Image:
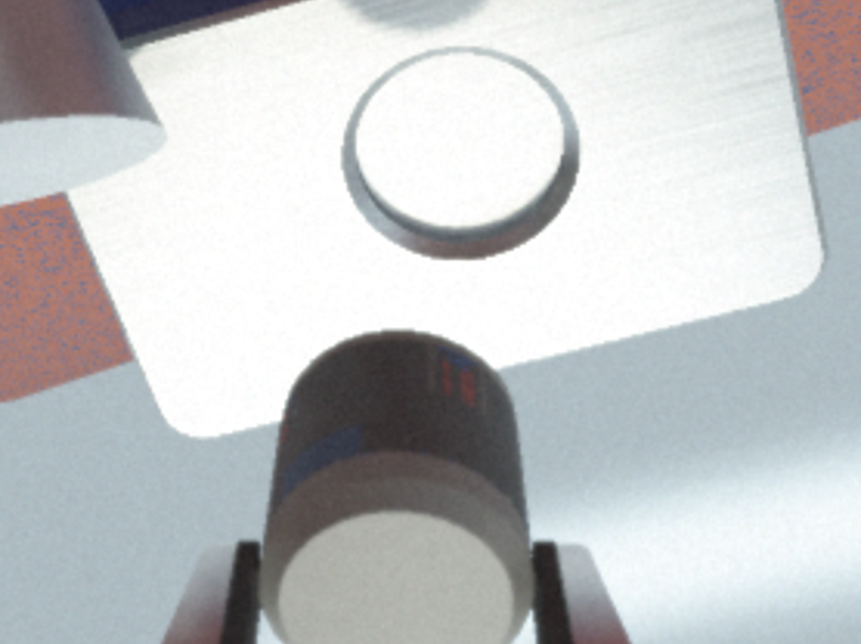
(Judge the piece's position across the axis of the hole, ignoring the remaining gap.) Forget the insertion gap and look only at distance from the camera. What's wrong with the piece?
Too far from the camera.

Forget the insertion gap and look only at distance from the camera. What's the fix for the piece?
Move it toward the camera.

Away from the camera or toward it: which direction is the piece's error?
Away from the camera.

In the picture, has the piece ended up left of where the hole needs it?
Yes
